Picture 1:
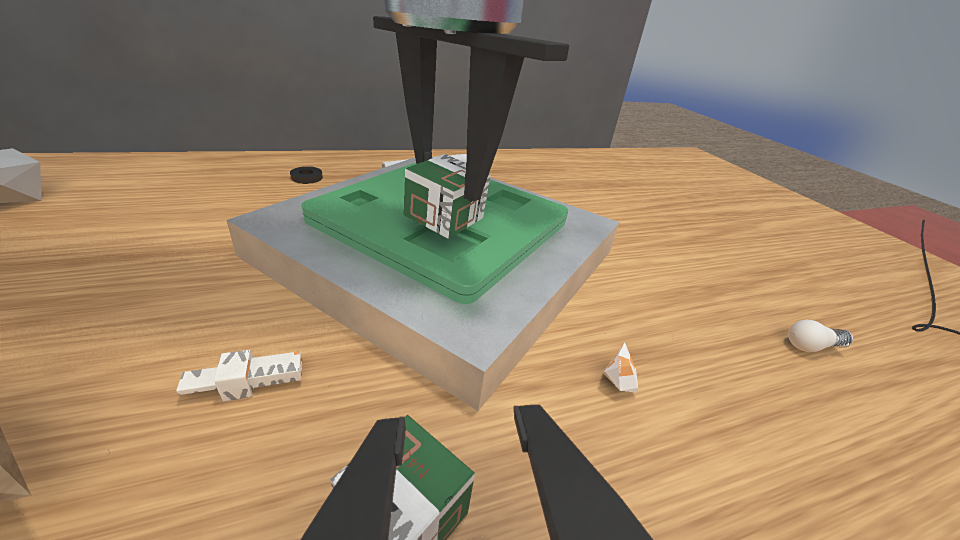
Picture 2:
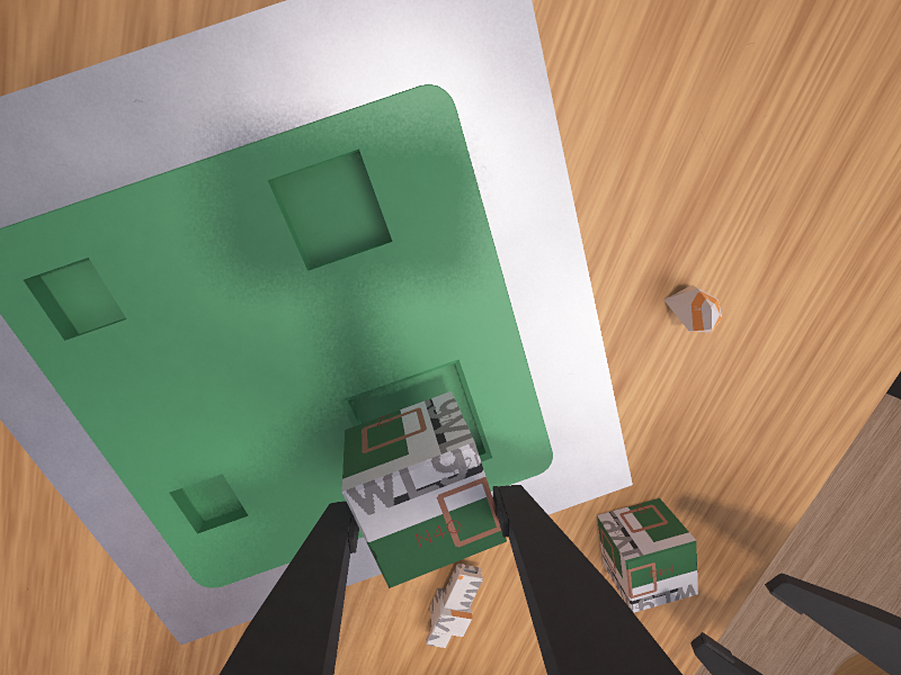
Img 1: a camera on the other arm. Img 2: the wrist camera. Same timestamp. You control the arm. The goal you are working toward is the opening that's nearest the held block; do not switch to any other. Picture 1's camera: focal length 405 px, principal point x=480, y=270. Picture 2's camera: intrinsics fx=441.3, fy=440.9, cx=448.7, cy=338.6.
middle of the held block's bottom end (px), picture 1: x=444, y=217
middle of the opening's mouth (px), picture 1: x=446, y=236
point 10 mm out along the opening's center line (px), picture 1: x=447, y=222
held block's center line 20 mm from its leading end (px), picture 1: x=447, y=188
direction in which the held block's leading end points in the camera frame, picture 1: [-0.15, 0.78, 0.60]
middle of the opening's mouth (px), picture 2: x=420, y=430
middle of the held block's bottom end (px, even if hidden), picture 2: x=415, y=453
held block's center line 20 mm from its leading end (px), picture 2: x=424, y=492
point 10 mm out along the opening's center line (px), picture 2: x=422, y=446
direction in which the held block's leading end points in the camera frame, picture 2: [-0.19, -0.32, 0.93]
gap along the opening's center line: 12.5 mm
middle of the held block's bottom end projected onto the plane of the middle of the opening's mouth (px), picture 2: x=413, y=433
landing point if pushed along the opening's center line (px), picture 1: x=442, y=235
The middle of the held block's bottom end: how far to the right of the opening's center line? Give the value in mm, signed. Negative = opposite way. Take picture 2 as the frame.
-2.4
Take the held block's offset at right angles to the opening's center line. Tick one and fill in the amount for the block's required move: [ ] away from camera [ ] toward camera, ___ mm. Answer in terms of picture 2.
Toward camera, 0.8 mm
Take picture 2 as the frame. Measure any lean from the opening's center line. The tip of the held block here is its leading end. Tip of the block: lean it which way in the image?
Right
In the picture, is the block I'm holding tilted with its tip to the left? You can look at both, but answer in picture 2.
Yes
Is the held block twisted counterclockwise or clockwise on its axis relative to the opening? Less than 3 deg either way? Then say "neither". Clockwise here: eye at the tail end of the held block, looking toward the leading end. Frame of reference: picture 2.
neither
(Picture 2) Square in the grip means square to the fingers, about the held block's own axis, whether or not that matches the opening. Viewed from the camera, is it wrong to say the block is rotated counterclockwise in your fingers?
No
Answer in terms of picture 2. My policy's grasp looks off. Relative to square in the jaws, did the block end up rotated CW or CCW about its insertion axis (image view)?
CCW
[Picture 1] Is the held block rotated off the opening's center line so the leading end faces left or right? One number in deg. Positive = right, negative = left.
-2
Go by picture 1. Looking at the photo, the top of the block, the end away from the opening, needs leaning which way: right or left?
left
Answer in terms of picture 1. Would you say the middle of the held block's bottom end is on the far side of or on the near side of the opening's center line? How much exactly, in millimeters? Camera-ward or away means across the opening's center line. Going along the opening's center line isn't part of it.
1.4 mm to the far side
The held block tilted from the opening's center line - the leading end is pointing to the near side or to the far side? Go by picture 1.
far side
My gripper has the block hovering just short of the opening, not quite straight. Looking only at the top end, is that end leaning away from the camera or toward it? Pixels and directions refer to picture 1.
Toward the camera.
